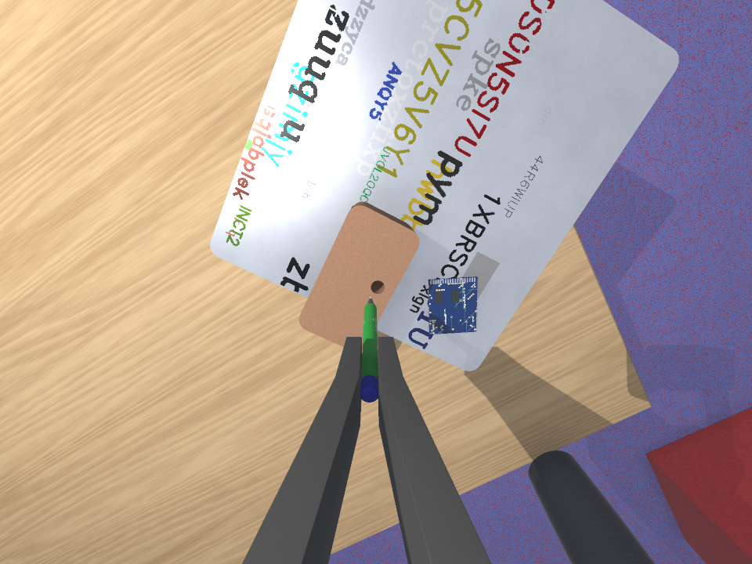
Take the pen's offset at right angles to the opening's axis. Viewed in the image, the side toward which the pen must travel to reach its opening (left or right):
Right
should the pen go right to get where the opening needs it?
yes
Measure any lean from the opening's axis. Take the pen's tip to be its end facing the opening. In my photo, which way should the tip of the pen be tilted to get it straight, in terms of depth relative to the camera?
Away from the camera
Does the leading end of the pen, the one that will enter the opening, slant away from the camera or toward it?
toward
